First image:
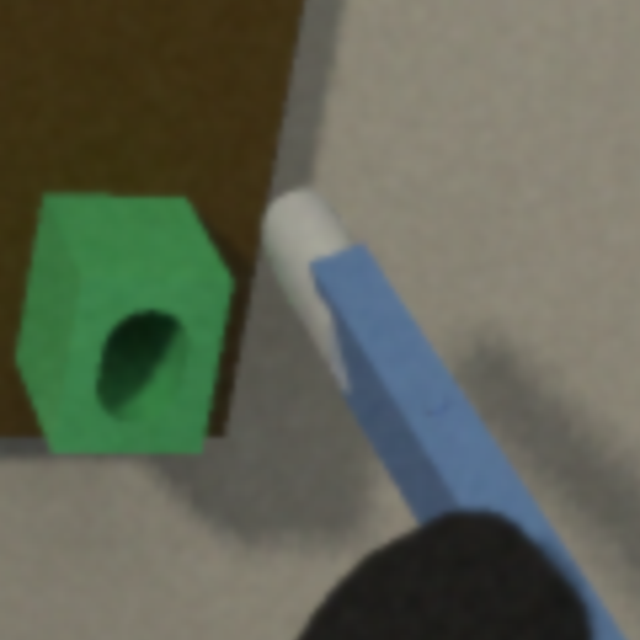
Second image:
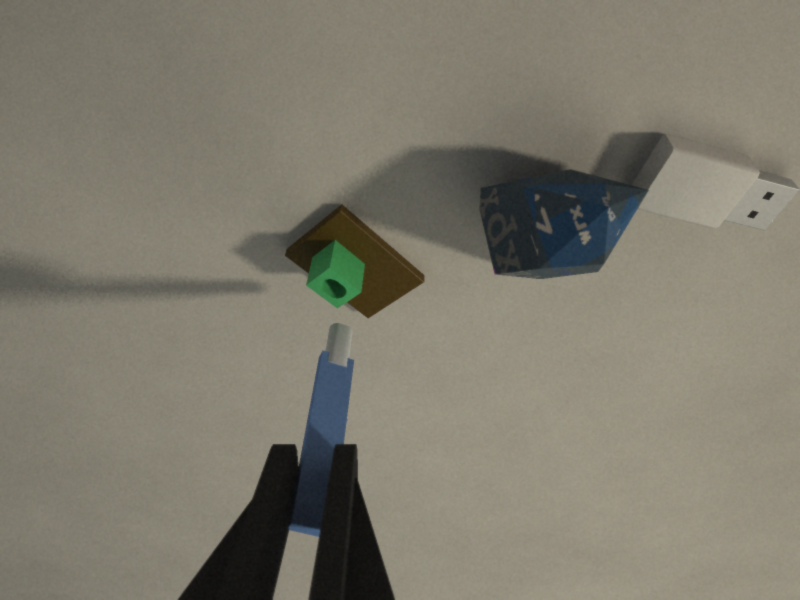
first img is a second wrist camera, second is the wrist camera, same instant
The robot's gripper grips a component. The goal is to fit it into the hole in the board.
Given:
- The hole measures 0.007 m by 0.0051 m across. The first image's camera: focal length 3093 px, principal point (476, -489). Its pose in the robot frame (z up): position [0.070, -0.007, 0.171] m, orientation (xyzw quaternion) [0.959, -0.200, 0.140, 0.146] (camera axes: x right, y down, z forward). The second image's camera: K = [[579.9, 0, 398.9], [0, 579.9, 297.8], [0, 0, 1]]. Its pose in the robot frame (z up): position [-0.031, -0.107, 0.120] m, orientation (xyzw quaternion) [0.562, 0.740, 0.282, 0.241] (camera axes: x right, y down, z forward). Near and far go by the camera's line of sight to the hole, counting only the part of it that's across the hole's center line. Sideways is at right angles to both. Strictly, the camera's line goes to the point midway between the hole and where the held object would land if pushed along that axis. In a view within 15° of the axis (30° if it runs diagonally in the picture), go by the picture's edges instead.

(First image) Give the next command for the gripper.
Roll the component 23 degrees clockwise, as seen from its rear end. Move the component 1.1 cm left and 0.4 cm to the far side. Then guide it straight in.

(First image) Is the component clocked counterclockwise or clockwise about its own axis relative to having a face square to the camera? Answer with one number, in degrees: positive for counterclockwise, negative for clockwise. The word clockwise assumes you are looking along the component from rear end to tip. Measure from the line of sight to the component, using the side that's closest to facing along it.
-16

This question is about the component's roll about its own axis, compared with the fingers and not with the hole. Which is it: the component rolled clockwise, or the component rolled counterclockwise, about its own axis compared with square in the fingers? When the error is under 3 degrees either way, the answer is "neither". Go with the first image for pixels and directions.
Clockwise
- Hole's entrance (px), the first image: (142, 366)
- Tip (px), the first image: (301, 236)
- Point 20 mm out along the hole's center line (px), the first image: (232, 554)
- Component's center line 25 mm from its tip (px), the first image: (441, 461)
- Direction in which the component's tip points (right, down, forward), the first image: [-0.33, -0.22, 0.92]
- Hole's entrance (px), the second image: (333, 288)
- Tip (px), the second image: (341, 329)
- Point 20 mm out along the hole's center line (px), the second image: (322, 348)
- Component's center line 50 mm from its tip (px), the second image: (312, 513)
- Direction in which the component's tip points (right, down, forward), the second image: [0.04, -0.69, 0.73]
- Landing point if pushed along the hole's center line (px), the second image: (342, 321)
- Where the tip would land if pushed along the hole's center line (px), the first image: (287, 215)
